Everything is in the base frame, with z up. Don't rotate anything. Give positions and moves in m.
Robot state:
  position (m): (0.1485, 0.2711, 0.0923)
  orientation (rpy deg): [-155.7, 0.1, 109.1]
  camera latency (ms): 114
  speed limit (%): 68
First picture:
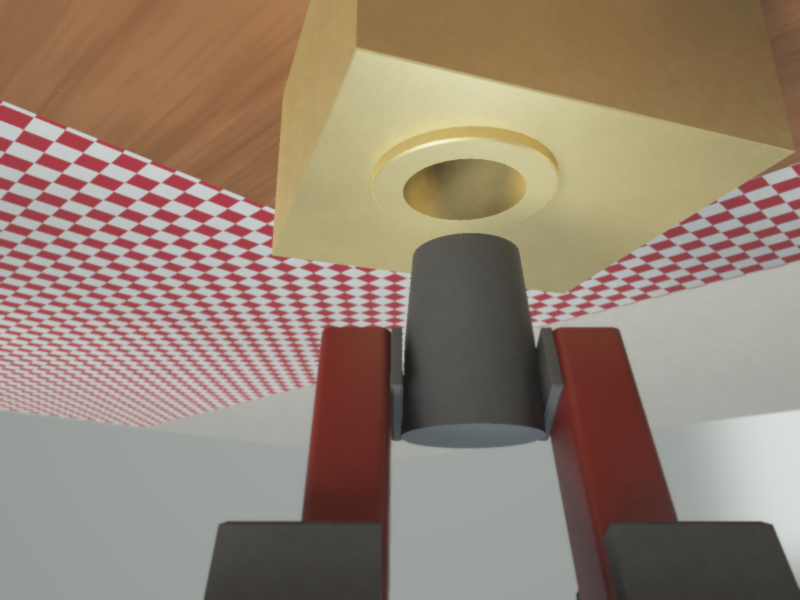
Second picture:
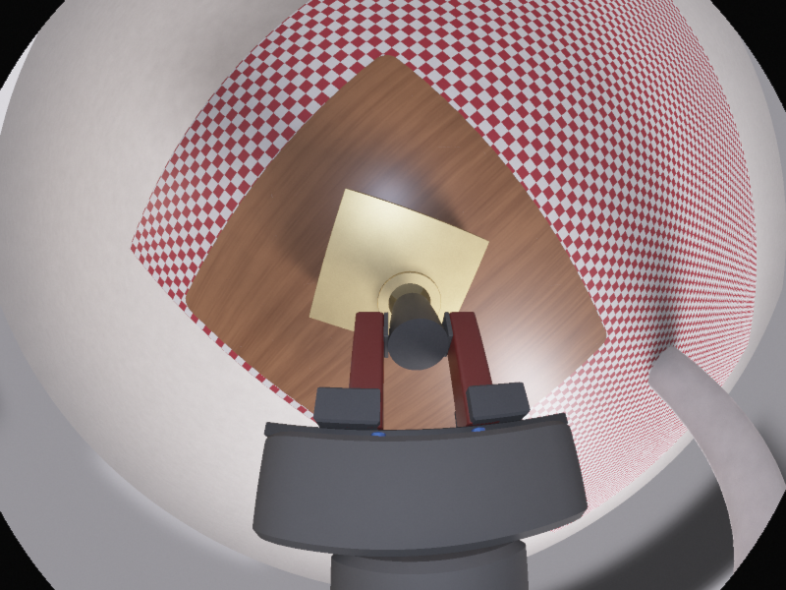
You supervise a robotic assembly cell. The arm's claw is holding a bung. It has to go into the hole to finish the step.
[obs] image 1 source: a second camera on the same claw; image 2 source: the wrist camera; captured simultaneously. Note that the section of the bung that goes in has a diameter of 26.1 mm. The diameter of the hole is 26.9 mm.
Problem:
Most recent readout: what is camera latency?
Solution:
114 ms
